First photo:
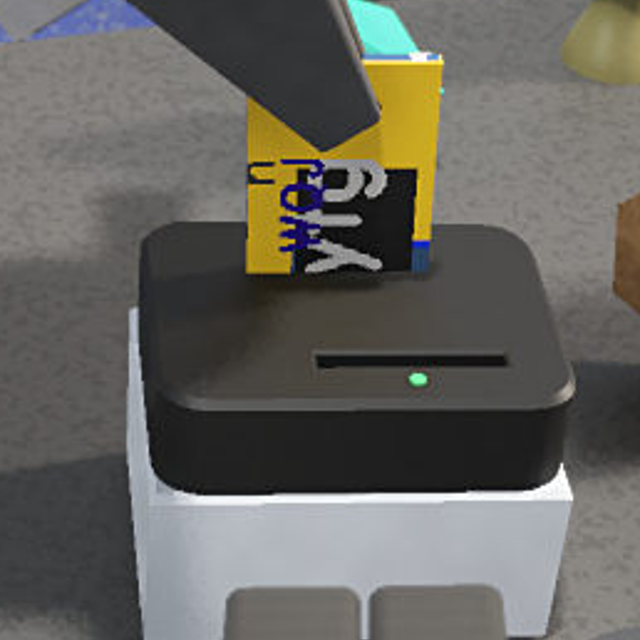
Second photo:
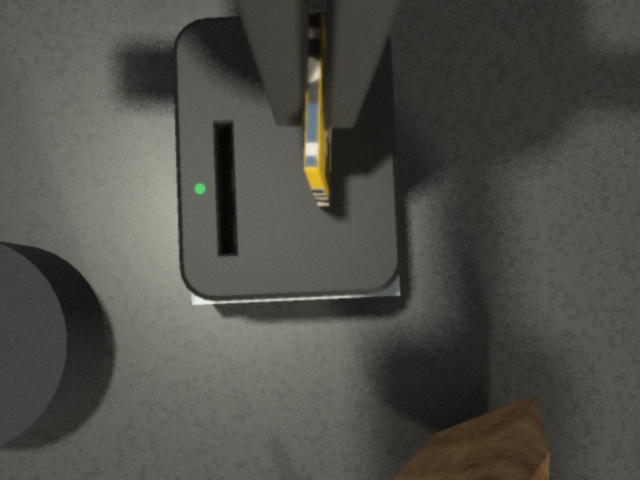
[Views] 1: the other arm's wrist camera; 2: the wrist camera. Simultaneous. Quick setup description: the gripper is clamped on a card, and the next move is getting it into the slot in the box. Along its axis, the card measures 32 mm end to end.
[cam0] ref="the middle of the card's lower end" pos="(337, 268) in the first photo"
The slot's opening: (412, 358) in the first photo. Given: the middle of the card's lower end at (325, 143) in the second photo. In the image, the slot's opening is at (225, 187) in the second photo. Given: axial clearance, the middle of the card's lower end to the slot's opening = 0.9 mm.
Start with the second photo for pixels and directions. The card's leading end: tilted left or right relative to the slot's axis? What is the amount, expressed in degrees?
right, 2.7°
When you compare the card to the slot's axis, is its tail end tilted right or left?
left
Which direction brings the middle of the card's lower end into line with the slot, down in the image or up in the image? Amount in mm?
down, 8.2 mm
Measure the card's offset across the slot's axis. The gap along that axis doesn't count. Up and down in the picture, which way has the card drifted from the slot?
Up
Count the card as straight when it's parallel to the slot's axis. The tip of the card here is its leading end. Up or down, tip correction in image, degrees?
Up 3.3°
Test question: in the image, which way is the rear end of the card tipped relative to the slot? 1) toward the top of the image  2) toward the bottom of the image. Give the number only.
1
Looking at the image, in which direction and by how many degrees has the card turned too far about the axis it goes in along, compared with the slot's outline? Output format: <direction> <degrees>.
clockwise 3.8
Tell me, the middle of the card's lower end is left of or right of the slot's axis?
right
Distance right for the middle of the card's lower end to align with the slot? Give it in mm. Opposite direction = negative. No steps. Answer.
-18.7
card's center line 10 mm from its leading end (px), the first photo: (339, 205)
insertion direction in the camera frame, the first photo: [-0.11, 0.75, 0.66]
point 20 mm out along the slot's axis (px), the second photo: (208, 170)
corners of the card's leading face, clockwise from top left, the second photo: (321, 81), (332, 81), (329, 206), (318, 206)
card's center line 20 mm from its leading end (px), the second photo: (318, 112)
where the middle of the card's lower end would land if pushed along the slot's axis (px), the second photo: (325, 144)
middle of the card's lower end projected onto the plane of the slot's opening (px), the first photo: (336, 273)
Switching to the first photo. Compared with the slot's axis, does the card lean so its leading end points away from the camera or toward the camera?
away
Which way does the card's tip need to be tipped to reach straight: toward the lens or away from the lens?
Toward the lens, by 3.2°.
